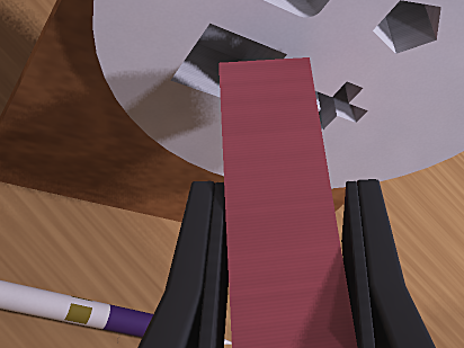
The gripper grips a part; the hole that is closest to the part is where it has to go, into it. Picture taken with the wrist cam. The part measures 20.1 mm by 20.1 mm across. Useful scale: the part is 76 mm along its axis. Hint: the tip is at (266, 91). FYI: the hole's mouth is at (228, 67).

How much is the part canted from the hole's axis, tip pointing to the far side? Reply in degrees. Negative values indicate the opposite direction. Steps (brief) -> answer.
If it were straight, the part would be seen about 47° from end-on
It's seen about 47° from end-on
Its tail end leans 47 - 47 = 0°
Answer: 0
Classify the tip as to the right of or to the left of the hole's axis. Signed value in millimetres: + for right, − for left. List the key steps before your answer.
Tip at (266, 91), hole at (228, 67)
Gap along the axis ≈ 8.4 mm
Pushed straight in, it lands at (263, 65)
Its miss has a component of 34.5 px right
Scale that way ≈ 4.21 px/mm
Offset = 34.5 / 4.21 = 8.2 mm
Answer: +8.2
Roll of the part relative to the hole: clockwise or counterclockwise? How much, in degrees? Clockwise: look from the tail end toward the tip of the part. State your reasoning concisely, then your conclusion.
Across its tip, its midline runs from (222, 94) to (308, 88)
Matched to the hole, that would run from (227, 77) to (301, 104)
So it's rolled about 33° counterclockwise
Answer: 33° counterclockwise
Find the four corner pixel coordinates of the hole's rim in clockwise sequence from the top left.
(210, 23), (287, 54), (245, 105), (170, 80)
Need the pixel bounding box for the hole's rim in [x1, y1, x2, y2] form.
[170, 23, 287, 105]
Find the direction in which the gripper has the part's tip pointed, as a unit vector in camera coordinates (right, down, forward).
[-0.15, -0.77, 0.62]
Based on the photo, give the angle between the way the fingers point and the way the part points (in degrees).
10
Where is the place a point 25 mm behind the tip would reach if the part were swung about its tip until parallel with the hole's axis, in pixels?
(275, 176)
